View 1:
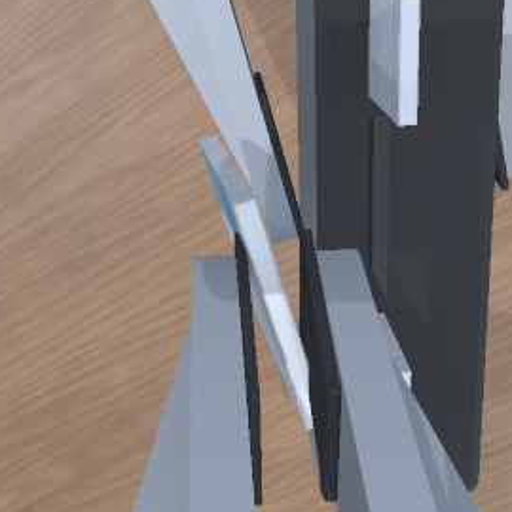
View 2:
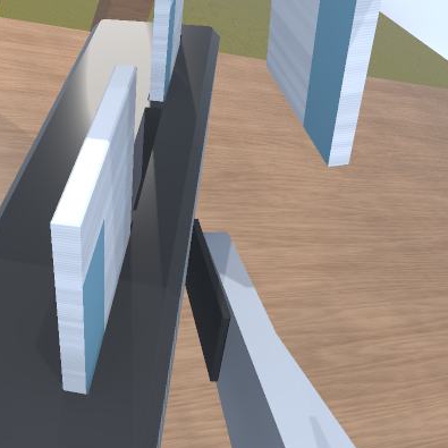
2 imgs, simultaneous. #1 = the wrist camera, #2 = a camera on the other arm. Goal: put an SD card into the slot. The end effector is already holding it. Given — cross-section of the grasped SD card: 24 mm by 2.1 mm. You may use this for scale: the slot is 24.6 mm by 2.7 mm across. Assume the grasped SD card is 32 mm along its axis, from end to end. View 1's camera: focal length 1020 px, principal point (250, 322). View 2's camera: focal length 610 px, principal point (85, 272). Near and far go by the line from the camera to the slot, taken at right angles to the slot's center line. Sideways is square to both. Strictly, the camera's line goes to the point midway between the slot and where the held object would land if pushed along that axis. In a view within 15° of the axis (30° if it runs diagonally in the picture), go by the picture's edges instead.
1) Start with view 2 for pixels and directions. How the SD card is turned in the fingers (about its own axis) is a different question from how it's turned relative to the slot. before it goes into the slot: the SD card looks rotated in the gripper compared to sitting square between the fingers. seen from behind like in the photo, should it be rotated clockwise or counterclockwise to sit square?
clockwise

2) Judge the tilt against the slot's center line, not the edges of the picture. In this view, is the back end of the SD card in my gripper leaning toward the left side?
Yes

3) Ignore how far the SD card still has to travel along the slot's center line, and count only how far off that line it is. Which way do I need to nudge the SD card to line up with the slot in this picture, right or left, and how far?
Left, 18.8 mm

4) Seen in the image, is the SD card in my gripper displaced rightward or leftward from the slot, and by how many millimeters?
Rightward, 18.8 mm

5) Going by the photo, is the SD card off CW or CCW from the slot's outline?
It's off 15.3° CCW.

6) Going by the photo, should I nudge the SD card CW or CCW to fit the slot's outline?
Nudge it 15.3° CW.

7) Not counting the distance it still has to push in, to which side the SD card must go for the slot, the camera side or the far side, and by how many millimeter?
To the far side, 0.7 mm.

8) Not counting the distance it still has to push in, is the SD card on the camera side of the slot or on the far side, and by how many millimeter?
On the camera side, 0.7 mm.

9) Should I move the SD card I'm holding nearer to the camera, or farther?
I should move it farther.
